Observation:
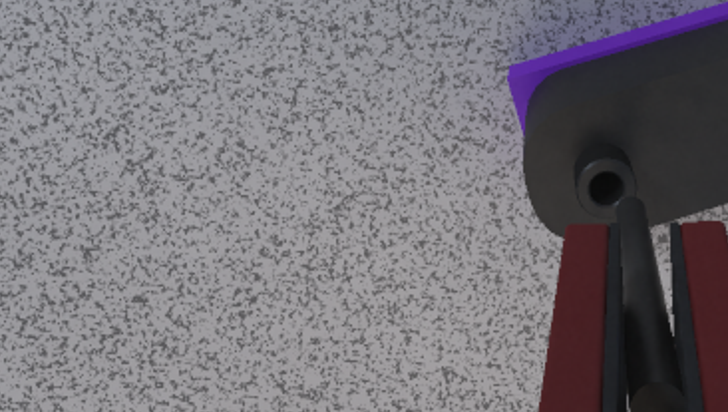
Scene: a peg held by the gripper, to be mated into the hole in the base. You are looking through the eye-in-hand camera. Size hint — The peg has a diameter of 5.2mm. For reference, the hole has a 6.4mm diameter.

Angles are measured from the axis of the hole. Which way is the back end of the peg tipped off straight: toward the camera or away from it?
The back end is tipped toward the camera.
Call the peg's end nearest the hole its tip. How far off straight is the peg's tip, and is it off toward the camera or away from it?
9°, away from the camera
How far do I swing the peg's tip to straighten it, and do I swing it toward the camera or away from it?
9°, toward the camera
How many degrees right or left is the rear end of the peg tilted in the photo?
3° left.
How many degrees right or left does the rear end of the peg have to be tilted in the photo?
3° right.
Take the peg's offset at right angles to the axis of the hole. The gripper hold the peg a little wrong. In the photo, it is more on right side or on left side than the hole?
Right side
